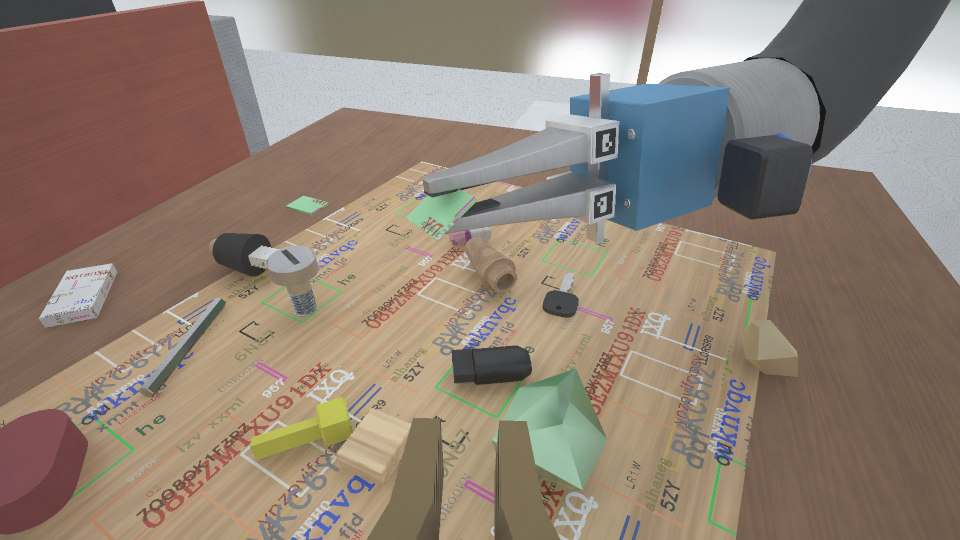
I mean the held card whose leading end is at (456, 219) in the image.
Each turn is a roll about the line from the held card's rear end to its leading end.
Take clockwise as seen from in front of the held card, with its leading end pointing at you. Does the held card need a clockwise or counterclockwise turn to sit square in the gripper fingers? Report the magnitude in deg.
32° clockwise

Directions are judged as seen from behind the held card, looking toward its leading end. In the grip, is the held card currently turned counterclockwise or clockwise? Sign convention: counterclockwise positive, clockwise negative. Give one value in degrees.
-32

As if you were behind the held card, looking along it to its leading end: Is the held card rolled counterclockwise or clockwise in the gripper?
Clockwise

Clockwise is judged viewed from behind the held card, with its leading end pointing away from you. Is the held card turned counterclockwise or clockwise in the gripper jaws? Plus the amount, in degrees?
32° clockwise
